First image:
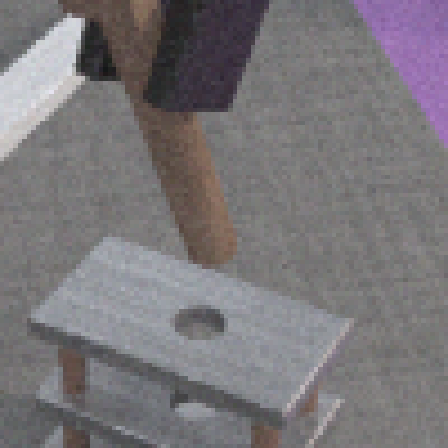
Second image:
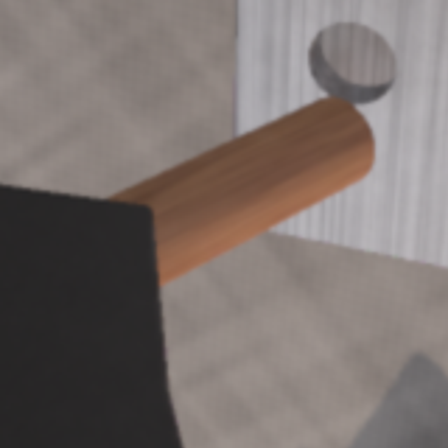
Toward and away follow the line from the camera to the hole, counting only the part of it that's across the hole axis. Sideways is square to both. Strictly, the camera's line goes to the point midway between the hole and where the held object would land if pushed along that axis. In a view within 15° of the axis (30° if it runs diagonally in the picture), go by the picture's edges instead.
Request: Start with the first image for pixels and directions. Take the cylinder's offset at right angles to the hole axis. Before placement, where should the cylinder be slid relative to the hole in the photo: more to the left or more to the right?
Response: It should be slid more to the left.
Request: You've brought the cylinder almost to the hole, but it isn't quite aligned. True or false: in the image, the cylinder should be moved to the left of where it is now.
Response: True
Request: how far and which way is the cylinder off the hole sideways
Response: 1.8 mm right
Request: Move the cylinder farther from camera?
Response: No
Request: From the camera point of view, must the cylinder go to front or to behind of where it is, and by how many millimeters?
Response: To front, 2.5 mm
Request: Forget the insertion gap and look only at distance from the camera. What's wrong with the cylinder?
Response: Too far from the camera.
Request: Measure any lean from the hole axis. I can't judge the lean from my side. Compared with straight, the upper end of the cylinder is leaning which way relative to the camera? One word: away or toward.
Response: toward
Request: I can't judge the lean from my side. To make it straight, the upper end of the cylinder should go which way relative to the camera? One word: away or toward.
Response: away
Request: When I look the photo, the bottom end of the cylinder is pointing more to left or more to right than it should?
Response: right
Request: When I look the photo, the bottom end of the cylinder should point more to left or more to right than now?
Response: left
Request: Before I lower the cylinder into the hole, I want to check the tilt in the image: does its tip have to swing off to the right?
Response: No
